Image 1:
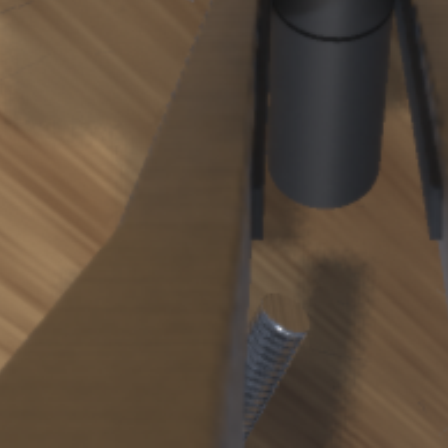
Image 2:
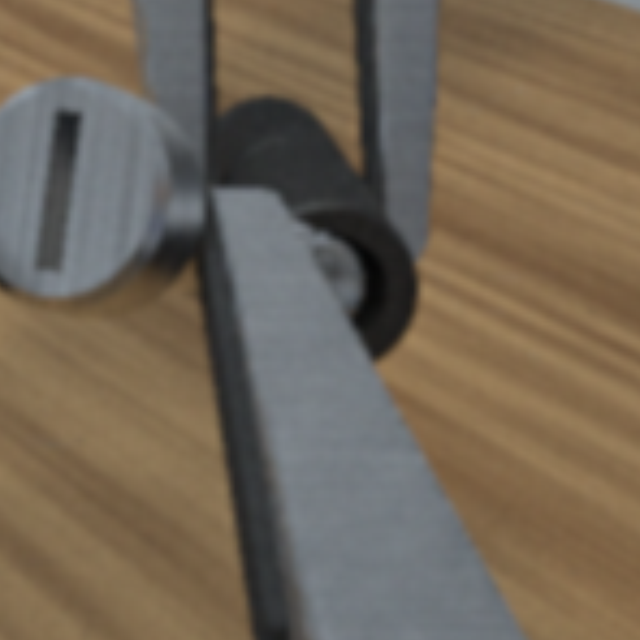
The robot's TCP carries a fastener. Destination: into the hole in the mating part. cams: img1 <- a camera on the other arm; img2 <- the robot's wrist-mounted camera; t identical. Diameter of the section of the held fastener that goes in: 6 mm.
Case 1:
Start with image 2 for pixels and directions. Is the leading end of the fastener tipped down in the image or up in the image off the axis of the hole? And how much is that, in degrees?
down, 18.7°

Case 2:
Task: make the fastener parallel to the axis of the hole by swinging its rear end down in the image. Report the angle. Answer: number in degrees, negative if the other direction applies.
+18.7

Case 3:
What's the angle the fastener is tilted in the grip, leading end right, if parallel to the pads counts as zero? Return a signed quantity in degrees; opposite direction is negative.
+26.0

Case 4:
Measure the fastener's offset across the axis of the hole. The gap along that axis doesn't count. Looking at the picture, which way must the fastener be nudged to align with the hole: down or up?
Down

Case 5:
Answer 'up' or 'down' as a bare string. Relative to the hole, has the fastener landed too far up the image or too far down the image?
up

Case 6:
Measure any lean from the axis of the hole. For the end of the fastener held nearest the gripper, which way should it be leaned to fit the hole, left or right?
right

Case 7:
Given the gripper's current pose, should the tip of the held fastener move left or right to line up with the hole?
right

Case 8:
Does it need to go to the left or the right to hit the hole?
right
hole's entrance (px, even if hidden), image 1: [323, 162]
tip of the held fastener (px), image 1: [287, 312]
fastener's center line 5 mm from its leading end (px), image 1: [265, 350]
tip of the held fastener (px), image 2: [317, 283]
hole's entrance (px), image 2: [333, 288]
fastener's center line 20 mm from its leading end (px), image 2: [193, 238]
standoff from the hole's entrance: 18 mm
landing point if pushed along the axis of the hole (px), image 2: [285, 218]
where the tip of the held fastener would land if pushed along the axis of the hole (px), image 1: [291, 200]
